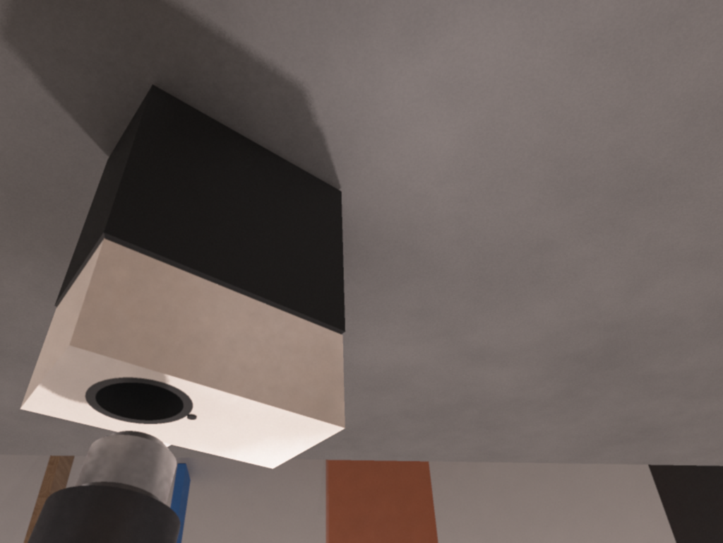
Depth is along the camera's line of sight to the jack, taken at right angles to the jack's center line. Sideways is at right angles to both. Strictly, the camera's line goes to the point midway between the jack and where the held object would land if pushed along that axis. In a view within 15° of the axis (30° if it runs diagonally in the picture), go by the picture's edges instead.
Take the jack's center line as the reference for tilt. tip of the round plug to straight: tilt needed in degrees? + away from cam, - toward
-7°
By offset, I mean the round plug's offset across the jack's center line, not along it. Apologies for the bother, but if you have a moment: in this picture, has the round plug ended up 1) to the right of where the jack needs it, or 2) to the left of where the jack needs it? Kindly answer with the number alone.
1
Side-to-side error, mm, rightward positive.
1.2 mm
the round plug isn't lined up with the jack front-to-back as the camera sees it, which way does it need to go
forward, toward the camera
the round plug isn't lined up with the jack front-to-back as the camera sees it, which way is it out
back, away from the camera
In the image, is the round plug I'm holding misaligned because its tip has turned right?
Yes
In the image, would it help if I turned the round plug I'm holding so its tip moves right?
No
